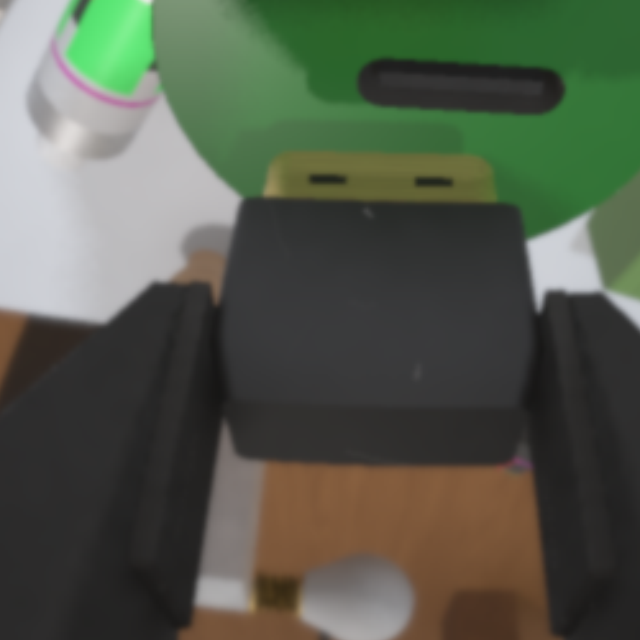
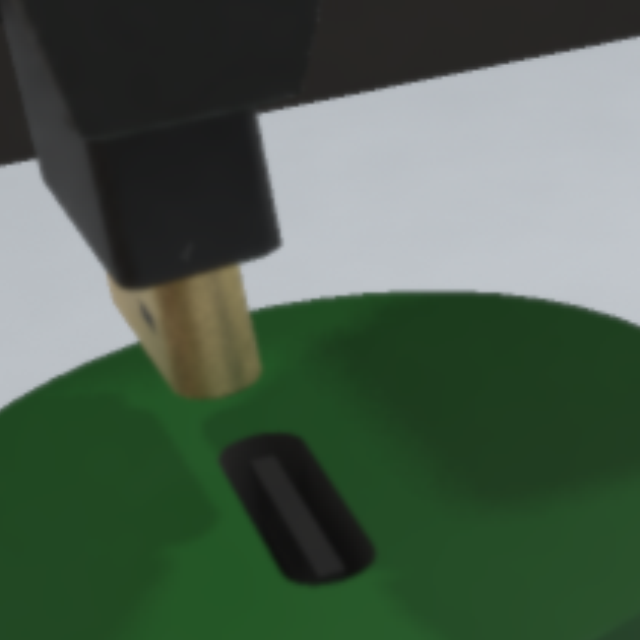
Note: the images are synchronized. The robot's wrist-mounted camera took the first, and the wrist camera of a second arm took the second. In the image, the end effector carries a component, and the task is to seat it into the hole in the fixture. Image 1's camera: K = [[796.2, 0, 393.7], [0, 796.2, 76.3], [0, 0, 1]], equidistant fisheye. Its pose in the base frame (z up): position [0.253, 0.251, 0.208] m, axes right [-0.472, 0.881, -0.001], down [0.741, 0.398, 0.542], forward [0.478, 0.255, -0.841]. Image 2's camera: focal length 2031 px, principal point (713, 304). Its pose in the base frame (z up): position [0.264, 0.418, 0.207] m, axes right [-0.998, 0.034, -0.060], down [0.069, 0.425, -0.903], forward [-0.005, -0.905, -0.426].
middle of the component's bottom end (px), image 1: (381, 173)
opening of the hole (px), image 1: (462, 87)
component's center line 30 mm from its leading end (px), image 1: (375, 407)
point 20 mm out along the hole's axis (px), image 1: (476, 198)
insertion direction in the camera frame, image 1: [0.00, -0.54, 0.84]
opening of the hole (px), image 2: (293, 503)
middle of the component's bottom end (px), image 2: (183, 335)
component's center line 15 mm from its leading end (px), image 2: (143, 154)
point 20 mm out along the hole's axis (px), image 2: (252, 266)
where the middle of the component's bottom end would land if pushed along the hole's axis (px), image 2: (209, 467)
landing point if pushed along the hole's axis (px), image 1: (382, 112)

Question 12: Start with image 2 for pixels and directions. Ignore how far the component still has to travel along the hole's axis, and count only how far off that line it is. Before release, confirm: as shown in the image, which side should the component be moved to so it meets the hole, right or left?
Right

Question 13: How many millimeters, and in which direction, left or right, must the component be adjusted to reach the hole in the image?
5.8 mm, right

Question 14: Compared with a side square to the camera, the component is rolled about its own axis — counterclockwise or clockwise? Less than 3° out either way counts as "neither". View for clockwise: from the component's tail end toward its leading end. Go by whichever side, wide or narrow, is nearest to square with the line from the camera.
counterclockwise

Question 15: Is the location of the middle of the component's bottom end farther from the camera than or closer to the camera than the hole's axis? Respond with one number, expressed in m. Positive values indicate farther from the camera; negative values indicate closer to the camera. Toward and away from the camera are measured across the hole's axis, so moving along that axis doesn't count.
+0.0085

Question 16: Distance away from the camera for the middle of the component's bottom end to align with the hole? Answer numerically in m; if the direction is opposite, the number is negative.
-0.0085

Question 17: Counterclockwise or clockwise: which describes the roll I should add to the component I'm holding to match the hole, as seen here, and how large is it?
Clockwise, 2°.

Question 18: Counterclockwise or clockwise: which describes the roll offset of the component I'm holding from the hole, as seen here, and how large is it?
Counterclockwise, 2°.

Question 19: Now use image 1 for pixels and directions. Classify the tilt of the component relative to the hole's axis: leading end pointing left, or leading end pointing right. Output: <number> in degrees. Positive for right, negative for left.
0
